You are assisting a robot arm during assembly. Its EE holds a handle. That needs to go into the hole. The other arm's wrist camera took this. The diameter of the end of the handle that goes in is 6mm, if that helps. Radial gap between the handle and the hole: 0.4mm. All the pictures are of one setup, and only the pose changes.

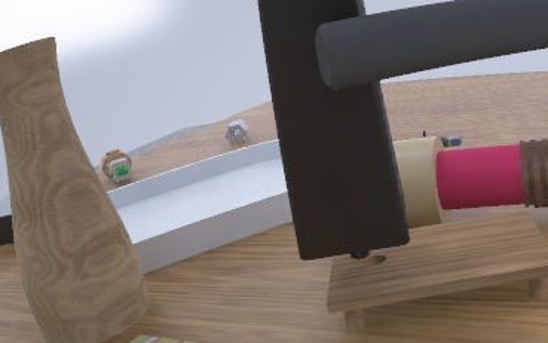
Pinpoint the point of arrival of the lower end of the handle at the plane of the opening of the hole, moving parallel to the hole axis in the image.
(362, 262)

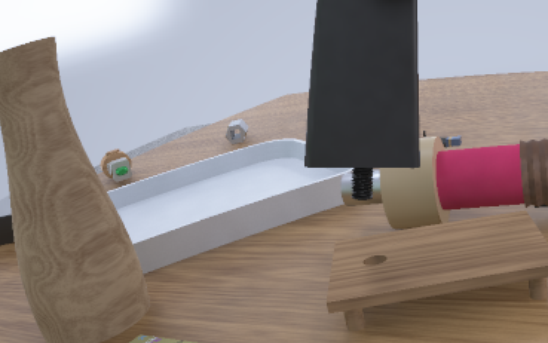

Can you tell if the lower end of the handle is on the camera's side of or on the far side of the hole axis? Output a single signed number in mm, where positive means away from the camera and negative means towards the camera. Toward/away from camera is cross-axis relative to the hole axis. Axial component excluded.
-2

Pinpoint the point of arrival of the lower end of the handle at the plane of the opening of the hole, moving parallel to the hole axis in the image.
(374, 263)

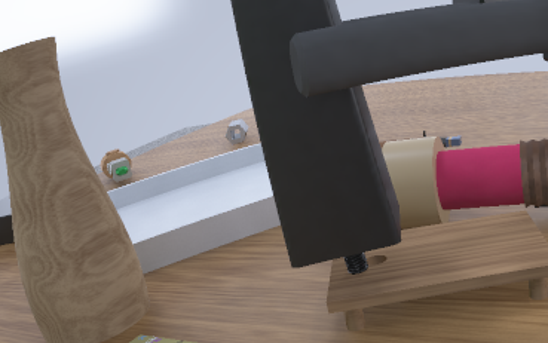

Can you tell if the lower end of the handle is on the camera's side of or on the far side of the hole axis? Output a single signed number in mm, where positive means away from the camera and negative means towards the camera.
-5

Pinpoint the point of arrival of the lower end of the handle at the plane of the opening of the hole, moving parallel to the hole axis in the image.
(358, 270)

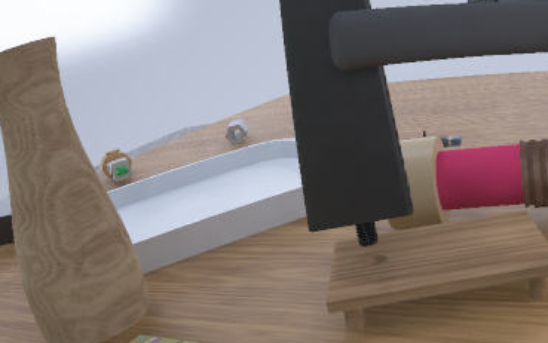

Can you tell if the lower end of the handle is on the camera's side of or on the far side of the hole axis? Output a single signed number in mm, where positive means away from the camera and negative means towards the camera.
8

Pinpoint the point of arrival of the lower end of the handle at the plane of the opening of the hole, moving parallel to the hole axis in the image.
(370, 251)

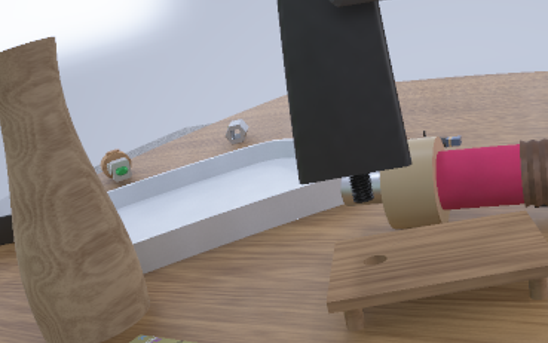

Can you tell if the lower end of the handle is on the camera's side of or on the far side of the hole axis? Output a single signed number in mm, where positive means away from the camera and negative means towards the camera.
0

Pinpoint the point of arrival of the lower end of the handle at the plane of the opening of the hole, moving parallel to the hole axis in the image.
(375, 260)

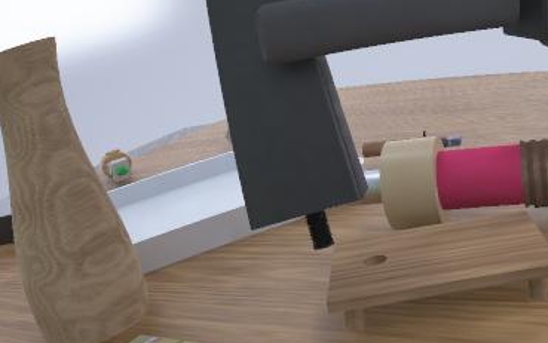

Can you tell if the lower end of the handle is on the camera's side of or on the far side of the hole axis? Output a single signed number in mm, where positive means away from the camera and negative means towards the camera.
-9

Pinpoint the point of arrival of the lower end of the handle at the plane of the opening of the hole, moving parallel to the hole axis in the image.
(332, 282)

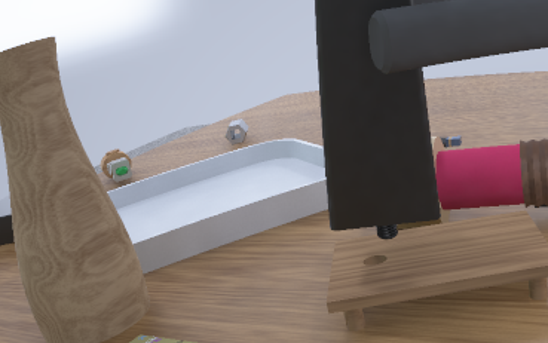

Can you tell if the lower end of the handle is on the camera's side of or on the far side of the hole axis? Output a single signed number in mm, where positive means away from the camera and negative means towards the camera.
2

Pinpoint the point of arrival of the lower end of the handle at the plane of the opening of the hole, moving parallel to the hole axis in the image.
(391, 254)

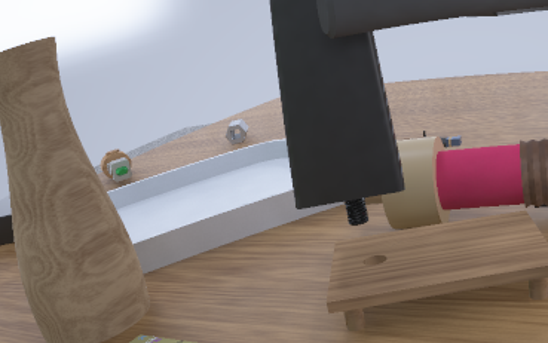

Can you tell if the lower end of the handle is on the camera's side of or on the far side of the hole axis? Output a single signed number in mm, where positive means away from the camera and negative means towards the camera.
3

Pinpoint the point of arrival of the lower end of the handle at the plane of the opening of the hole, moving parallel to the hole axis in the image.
(365, 257)
